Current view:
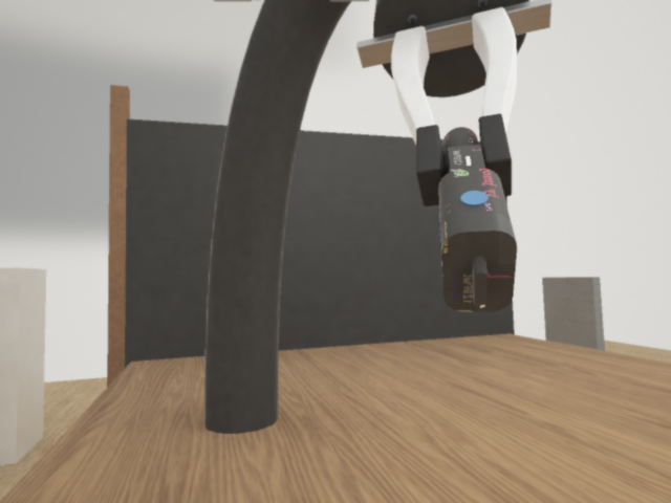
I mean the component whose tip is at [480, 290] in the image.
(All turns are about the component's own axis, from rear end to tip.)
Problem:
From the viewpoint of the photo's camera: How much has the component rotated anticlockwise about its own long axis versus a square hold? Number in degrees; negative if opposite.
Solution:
-5.1
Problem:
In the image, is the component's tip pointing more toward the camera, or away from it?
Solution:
Toward
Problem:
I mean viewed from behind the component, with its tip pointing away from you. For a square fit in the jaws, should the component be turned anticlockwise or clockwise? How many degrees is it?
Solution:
5.1° clockwise
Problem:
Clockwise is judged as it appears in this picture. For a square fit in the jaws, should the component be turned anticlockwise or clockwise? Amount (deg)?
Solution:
5.1° anticlockwise
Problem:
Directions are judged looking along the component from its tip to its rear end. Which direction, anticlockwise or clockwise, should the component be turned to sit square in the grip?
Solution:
Anticlockwise
